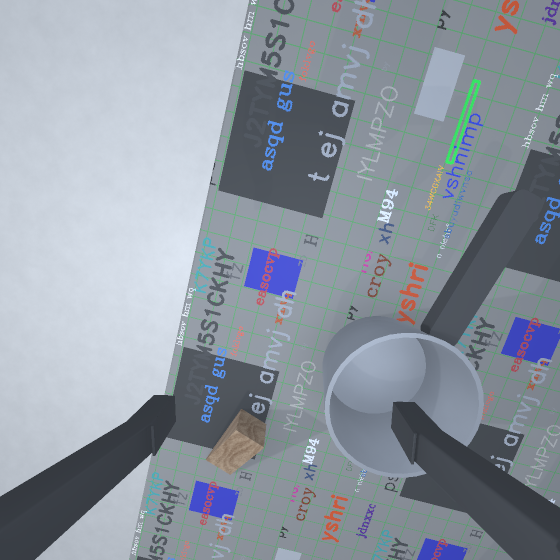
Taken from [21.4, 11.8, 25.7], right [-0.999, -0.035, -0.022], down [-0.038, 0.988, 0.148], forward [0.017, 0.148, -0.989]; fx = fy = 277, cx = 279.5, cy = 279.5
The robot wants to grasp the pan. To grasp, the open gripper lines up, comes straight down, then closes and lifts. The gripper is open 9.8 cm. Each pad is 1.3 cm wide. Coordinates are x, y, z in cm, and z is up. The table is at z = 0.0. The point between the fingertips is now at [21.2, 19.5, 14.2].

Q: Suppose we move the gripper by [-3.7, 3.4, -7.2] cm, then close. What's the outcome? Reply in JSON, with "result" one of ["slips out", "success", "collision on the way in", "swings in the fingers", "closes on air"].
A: {"result": "closes on air"}
